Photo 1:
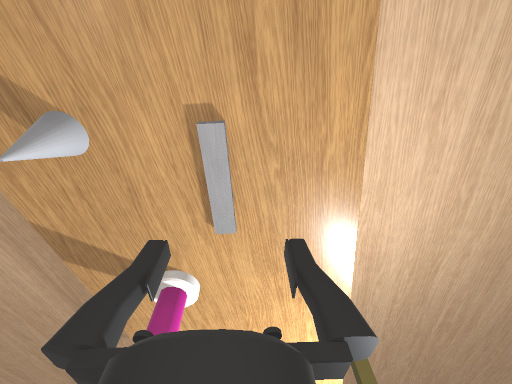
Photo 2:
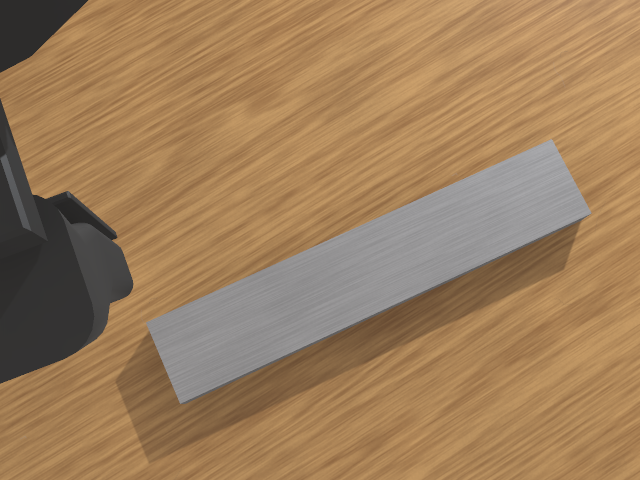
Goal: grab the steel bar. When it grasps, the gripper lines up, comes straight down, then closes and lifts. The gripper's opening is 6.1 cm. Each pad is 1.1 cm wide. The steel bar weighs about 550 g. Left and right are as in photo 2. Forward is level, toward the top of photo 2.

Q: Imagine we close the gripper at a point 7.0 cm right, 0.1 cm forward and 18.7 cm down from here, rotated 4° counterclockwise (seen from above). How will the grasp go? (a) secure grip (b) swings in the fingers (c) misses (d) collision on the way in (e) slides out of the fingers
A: a
